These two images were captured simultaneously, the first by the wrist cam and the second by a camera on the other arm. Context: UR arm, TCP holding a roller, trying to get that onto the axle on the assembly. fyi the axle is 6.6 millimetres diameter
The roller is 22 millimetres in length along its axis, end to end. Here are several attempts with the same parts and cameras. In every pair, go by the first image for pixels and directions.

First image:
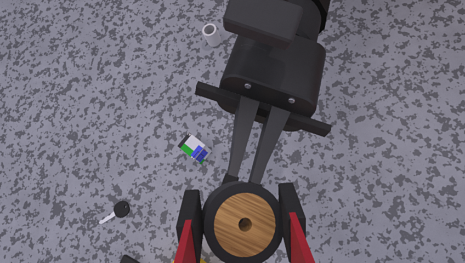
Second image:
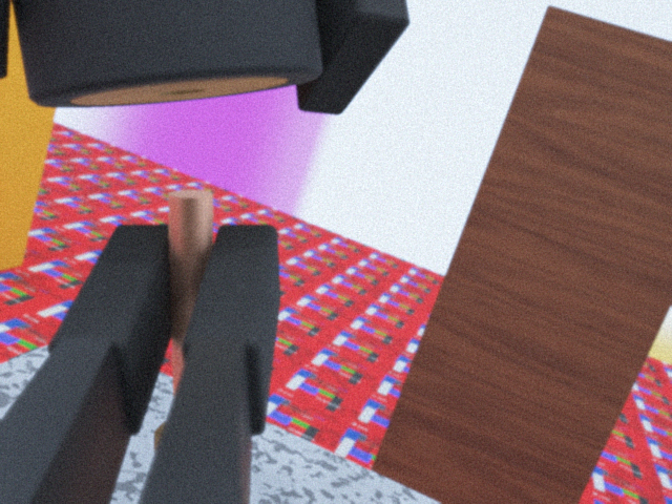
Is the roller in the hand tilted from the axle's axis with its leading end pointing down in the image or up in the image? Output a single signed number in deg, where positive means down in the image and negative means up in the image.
-8

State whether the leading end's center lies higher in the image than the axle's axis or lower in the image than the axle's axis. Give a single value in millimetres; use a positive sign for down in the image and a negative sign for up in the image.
1.6

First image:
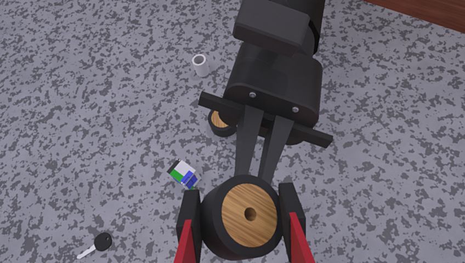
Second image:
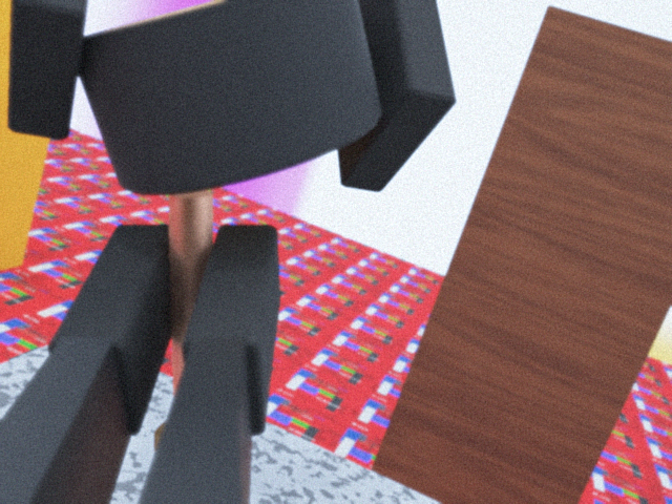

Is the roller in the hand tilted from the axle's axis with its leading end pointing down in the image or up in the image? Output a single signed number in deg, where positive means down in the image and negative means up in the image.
2

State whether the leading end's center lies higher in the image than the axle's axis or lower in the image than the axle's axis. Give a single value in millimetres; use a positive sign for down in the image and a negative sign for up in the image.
2.9

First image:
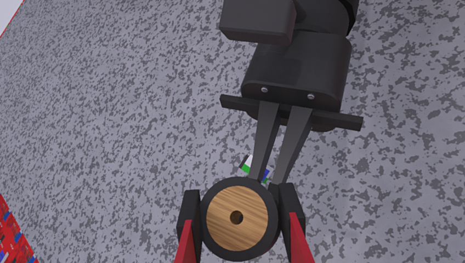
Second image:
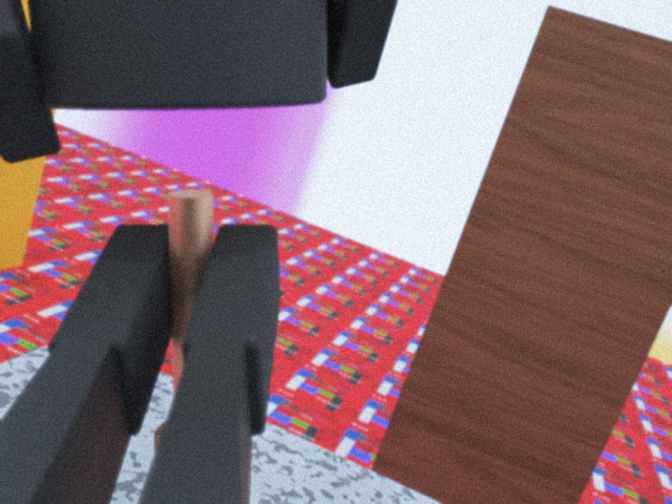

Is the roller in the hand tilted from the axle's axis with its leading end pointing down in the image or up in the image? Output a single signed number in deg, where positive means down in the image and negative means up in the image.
-2

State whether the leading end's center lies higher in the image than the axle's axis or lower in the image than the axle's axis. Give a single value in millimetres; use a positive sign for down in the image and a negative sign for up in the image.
3.3

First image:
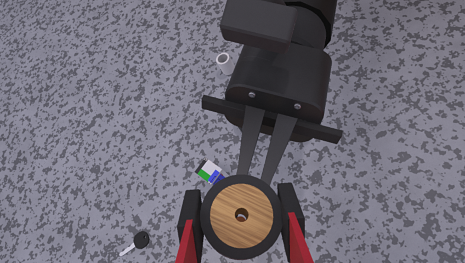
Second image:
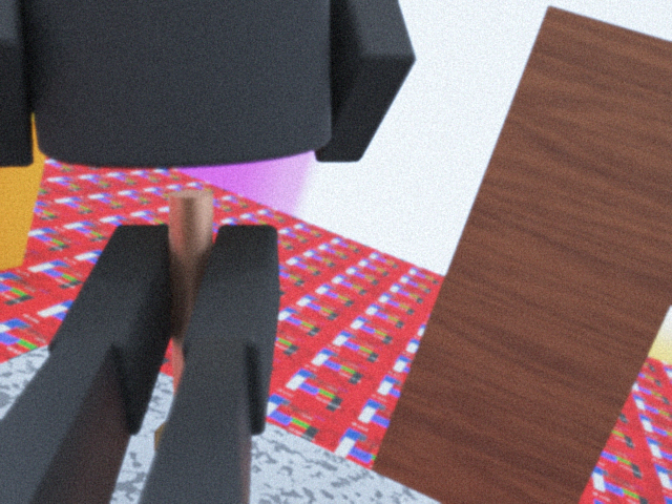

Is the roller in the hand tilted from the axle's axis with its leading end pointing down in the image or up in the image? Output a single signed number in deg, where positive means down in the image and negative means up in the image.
1

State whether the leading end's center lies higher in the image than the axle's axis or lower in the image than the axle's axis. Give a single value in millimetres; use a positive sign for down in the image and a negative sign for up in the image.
-0.1
